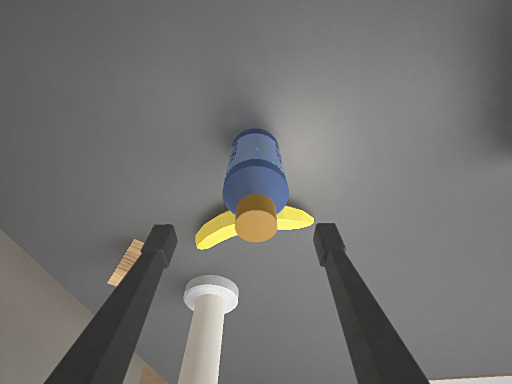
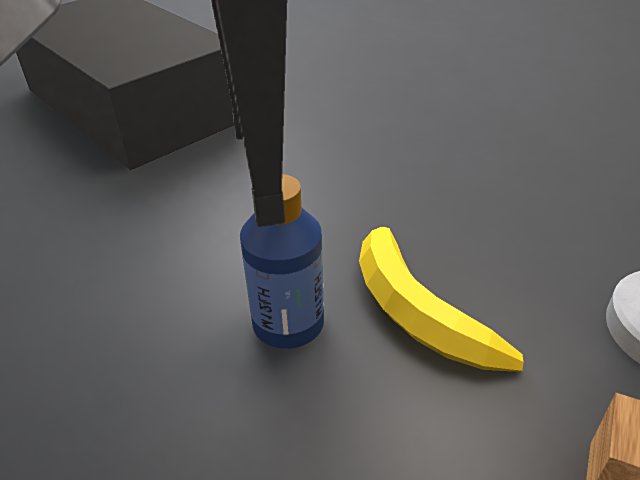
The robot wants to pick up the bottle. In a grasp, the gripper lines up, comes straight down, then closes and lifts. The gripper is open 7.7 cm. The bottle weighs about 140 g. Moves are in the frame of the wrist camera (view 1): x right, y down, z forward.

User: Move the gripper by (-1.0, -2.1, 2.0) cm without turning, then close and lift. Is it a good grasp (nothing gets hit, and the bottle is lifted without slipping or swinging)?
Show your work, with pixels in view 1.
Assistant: Open fingertips: (171, 195) and (289, 194)
Their height above the table: 10.4 cm
Way in: clear.
The fingers overlap it by 1.2 cm from their tips.
They only catch its edge, so the first finger pushes it aside.
Answer: No.

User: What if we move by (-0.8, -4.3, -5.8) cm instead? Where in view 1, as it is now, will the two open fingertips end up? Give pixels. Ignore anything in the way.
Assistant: (80, 123) and (338, 122)

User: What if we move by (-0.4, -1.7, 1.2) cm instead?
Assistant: (176, 202) and (301, 201)

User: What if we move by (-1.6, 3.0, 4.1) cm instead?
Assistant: (175, 263) and (278, 263)

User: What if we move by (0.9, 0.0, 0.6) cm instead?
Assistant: (195, 231) and (327, 230)
